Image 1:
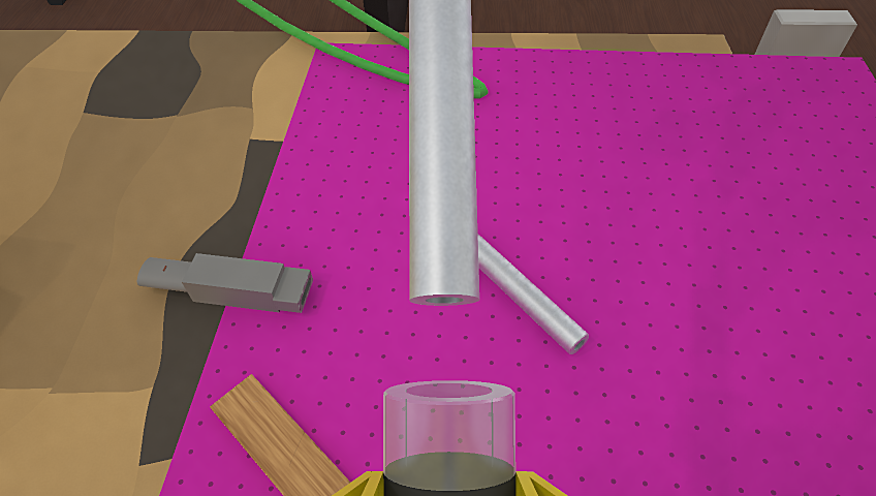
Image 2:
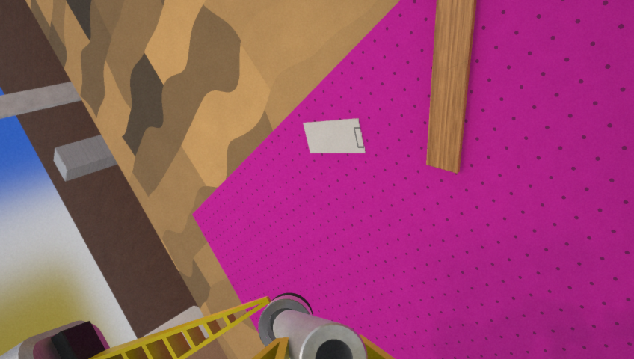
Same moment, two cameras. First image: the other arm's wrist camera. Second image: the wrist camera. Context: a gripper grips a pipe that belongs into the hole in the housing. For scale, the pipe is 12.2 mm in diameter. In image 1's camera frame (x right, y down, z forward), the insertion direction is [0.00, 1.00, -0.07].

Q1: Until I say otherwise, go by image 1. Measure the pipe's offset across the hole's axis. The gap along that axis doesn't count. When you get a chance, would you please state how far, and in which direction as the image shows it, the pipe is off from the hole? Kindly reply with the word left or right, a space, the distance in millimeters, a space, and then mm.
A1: left 0.7 mm
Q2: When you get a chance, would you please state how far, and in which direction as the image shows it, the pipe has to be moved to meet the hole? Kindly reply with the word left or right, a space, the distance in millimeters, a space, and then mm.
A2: right 0.7 mm
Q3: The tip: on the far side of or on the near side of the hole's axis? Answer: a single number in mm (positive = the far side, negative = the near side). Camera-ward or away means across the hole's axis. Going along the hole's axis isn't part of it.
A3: 3.5
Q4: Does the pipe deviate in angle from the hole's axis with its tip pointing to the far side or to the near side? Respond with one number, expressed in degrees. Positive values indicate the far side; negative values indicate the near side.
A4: -10
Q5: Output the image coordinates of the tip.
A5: (444, 300)
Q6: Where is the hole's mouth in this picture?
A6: (449, 390)
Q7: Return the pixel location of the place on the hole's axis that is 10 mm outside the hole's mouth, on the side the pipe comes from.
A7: (448, 329)
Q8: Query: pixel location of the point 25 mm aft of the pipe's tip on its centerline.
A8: (442, 164)
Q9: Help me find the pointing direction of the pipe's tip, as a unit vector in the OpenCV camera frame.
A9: [0.01, 0.97, -0.25]
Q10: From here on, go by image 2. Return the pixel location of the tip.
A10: (289, 327)
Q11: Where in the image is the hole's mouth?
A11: (285, 327)
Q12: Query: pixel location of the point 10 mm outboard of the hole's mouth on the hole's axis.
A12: (283, 331)
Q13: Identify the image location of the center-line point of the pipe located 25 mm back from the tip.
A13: (296, 332)
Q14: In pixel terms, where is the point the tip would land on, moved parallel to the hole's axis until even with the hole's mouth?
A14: (291, 320)
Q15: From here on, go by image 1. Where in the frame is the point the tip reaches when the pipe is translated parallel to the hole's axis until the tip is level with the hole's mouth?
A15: (445, 386)
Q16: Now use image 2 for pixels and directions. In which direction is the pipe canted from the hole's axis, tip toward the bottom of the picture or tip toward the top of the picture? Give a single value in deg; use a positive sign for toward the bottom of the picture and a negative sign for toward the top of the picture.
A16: 6
